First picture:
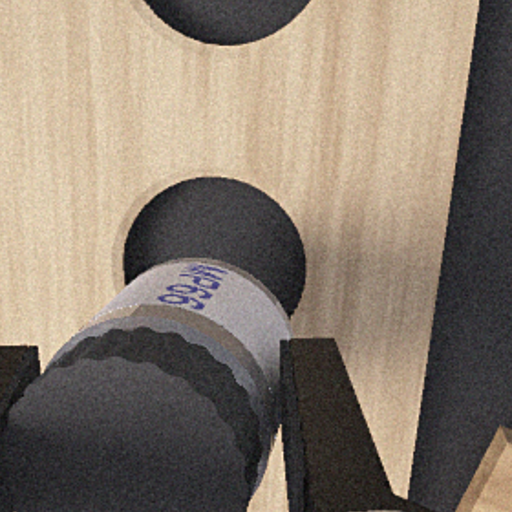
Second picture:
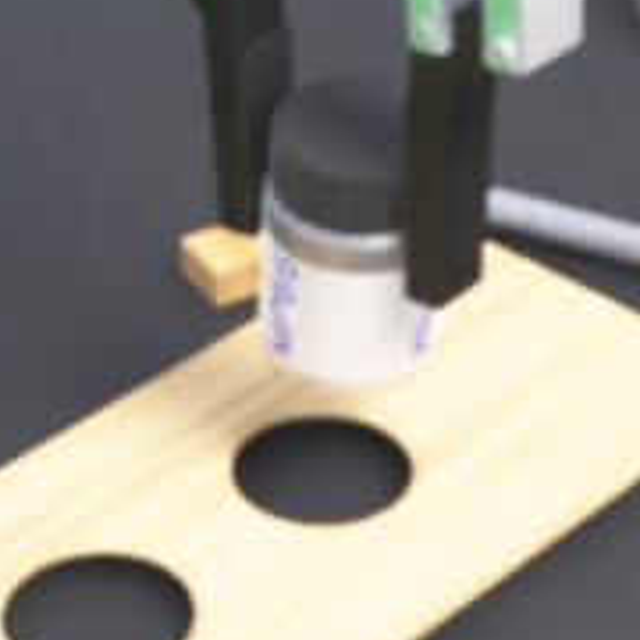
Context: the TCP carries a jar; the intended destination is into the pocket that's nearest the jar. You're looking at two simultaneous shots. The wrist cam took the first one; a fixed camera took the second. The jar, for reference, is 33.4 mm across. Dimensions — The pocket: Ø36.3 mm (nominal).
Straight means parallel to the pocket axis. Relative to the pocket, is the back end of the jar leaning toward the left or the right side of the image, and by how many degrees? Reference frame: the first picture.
Toward the left side, 6 degrees

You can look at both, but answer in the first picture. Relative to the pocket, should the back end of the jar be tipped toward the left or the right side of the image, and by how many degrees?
Toward the right side, 6 degrees

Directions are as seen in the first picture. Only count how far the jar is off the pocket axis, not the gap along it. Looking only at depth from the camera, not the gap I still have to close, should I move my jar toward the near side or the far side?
Toward the near side.

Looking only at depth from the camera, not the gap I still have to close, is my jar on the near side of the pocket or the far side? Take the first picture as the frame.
It's on the far side.

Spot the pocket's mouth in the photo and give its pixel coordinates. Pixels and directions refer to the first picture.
[213, 271]

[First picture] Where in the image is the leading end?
[201, 349]

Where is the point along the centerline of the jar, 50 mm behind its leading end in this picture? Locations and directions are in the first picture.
[122, 477]

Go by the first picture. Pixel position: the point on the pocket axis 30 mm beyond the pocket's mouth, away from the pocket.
[196, 323]

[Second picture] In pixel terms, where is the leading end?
[345, 345]

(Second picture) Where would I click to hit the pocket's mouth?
[321, 463]

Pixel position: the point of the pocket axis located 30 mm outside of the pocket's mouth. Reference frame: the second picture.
[322, 336]

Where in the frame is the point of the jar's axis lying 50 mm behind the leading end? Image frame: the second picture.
[361, 129]

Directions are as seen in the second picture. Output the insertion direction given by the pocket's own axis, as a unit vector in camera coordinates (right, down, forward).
[0.04, 0.78, 0.62]

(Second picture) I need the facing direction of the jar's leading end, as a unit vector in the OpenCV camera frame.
[0.01, 0.72, 0.70]

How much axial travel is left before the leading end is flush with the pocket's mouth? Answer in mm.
24.1 mm

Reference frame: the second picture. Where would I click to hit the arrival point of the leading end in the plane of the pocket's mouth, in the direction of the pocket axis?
[344, 446]

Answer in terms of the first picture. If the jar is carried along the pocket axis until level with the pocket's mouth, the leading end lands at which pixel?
[214, 305]
